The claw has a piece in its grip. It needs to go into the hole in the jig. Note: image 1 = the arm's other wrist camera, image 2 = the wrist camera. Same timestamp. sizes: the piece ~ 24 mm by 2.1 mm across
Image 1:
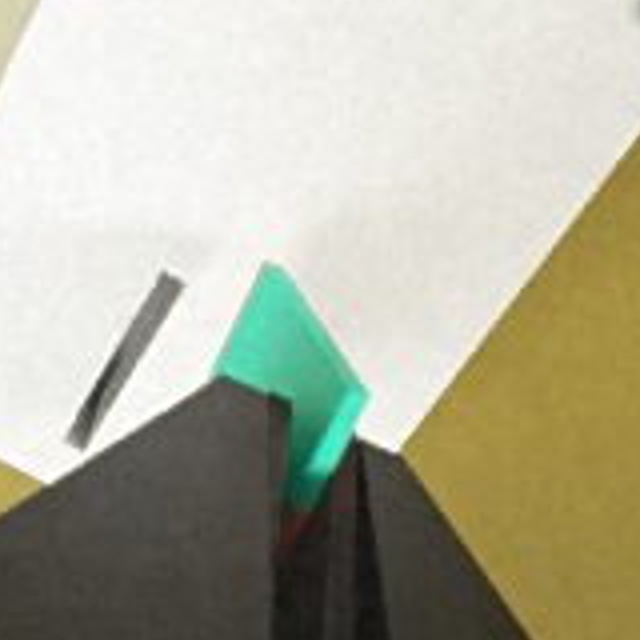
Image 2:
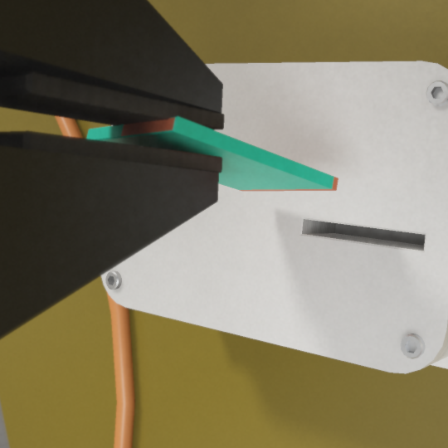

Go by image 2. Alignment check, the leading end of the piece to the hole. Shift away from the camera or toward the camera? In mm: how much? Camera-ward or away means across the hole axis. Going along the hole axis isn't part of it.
9.9 mm toward
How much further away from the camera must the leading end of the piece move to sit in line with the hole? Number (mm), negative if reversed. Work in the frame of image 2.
-9.9
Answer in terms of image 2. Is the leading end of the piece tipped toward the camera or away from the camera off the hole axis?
Toward
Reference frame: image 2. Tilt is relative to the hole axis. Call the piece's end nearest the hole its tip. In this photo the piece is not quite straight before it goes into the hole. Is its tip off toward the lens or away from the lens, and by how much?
Toward the lens, 13°
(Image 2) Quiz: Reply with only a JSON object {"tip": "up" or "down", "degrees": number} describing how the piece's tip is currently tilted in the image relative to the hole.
{"tip": "down", "degrees": 11}
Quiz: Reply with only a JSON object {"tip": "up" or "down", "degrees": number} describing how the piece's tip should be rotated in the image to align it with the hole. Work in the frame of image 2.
{"tip": "up", "degrees": 11}
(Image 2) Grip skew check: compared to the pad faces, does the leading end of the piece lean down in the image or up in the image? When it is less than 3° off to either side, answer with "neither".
Down
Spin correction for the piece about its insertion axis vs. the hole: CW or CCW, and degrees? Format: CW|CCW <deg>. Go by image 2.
CW 3
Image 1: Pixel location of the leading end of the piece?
[221, 368]
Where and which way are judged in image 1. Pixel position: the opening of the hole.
[121, 366]
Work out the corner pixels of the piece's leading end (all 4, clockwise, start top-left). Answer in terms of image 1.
[263, 257], [282, 265], [181, 473], [162, 467]
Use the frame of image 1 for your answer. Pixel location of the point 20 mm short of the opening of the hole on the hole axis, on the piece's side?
[89, 471]
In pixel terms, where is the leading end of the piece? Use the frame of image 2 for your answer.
[288, 185]
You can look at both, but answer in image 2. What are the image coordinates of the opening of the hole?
[359, 234]
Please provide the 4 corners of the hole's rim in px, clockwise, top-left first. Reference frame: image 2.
[302, 218], [424, 234], [423, 251], [301, 233]
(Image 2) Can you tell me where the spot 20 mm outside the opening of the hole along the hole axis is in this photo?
[298, 235]
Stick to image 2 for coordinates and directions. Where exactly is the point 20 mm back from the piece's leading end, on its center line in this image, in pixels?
[195, 153]
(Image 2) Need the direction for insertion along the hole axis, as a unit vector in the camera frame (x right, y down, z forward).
[0.51, 0.01, 0.86]
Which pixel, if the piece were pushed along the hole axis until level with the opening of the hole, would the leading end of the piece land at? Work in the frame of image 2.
[314, 187]
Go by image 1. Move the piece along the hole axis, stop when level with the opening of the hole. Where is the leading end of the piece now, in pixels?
[229, 326]
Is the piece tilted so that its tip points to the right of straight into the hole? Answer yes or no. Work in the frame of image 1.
no
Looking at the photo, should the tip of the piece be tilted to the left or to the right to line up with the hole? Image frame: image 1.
To the right.
